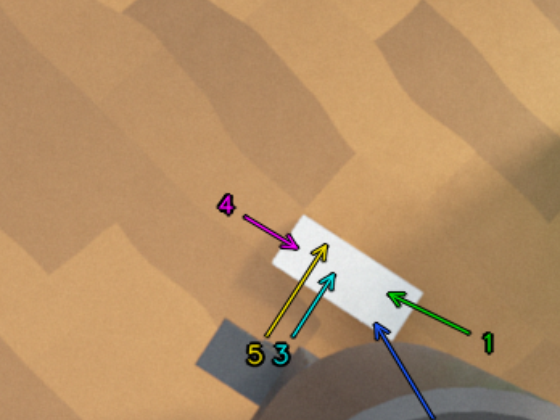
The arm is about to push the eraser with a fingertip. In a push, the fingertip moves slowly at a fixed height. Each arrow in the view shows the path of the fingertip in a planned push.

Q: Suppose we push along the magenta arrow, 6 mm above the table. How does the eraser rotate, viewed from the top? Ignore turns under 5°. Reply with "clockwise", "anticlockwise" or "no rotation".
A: no rotation
